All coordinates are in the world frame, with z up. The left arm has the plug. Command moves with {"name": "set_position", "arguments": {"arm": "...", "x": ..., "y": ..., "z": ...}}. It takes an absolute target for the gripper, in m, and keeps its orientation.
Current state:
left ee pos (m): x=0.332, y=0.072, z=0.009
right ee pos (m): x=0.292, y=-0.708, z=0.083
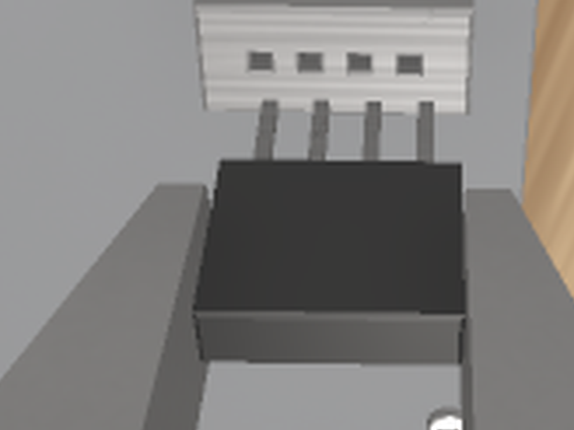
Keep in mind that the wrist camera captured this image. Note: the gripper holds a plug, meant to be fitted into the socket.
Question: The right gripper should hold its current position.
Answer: {"name": "set_position", "arguments": {"arm": "right", "x": 0.292, "y": -0.708, "z": 0.083}}
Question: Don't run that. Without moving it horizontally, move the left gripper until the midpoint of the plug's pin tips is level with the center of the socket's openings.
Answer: {"name": "set_position", "arguments": {"arm": "left", "x": 0.332, "y": 0.072, "z": 0.005}}
